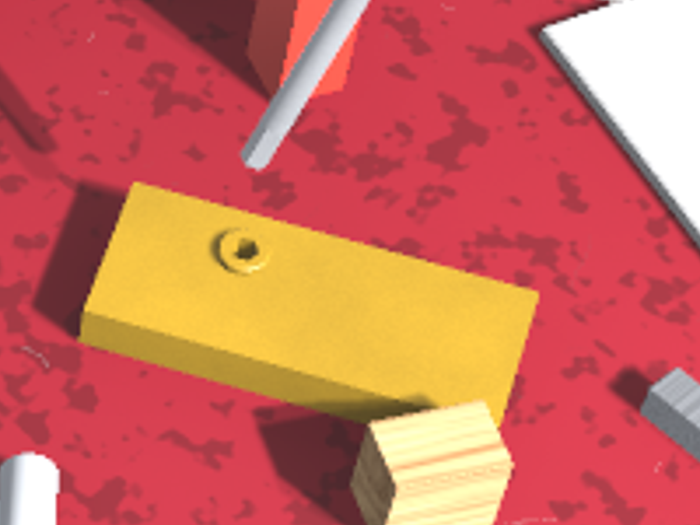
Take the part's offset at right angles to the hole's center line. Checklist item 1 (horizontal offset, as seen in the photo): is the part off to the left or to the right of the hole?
Left

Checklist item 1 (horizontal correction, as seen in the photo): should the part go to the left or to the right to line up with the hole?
Right

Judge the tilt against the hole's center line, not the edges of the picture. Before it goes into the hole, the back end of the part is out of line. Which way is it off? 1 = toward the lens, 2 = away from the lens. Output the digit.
2

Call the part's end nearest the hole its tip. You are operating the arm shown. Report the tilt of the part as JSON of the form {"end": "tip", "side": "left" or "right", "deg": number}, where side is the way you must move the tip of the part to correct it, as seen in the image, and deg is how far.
{"end": "tip", "side": "right", "deg": 16}
